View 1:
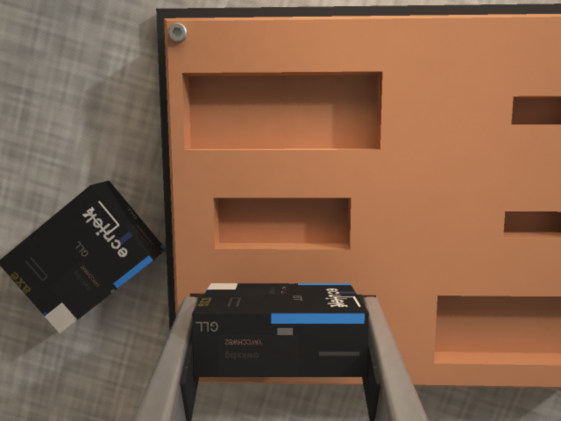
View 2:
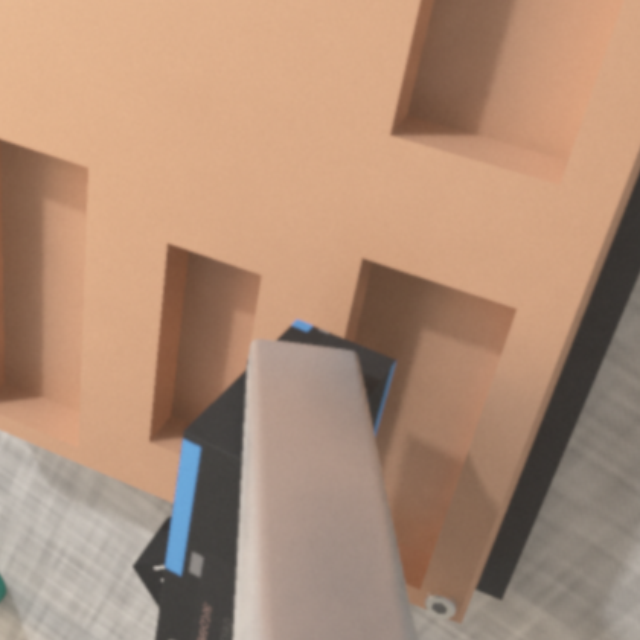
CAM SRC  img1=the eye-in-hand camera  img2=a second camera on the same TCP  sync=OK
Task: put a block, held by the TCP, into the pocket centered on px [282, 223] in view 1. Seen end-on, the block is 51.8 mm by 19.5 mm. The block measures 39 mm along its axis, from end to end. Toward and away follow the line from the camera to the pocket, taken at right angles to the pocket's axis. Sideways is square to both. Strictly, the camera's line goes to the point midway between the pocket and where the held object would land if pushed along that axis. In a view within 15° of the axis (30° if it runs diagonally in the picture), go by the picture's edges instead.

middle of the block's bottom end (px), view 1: (280, 309)
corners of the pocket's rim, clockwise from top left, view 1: (213, 197), (351, 197), (350, 249), (214, 248)
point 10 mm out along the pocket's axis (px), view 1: (281, 228)
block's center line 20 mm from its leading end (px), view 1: (280, 325)
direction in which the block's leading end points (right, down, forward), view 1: [0.00, -0.07, 1.00]
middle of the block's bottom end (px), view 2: (319, 449)
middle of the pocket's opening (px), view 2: (200, 365)
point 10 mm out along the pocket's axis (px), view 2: (178, 392)
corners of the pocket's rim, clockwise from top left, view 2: (167, 242), (261, 275), (229, 474), (149, 442)
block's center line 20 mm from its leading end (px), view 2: (272, 511)
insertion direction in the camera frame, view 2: [0.38, -0.46, 0.80]
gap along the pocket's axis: 10.2 mm
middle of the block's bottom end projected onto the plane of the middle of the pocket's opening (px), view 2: (337, 418)
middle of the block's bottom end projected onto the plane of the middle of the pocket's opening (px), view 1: (281, 299)
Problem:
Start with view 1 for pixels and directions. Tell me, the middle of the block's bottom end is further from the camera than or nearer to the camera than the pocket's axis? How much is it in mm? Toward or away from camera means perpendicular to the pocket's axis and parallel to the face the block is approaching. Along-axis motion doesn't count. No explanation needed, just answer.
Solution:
further, 30.3 mm
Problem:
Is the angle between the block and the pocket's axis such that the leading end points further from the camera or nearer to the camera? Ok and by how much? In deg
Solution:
further, 5 deg
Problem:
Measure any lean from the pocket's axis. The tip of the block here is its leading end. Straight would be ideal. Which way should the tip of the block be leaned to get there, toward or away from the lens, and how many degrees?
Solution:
Toward the lens, 5°
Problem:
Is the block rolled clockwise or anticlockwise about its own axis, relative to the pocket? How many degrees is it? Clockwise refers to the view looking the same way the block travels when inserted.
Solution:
0 deg
